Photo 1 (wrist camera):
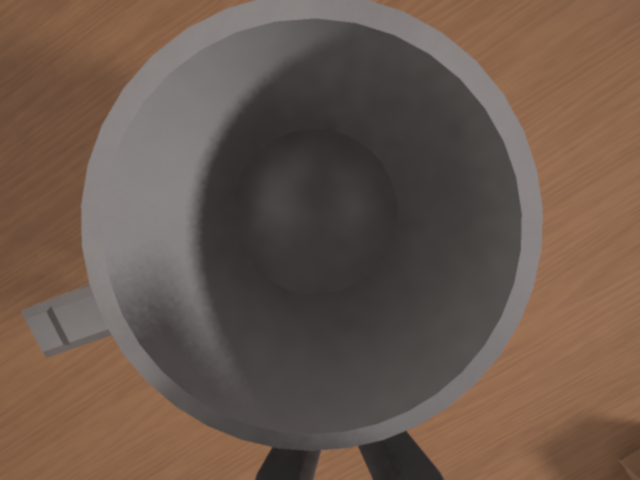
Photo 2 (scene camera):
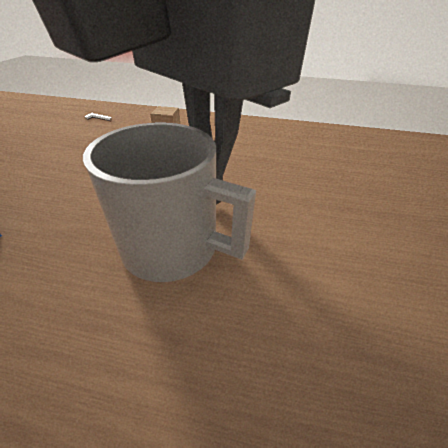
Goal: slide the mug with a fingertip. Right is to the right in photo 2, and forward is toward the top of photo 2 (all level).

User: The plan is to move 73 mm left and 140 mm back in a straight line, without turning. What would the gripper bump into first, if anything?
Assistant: The mug
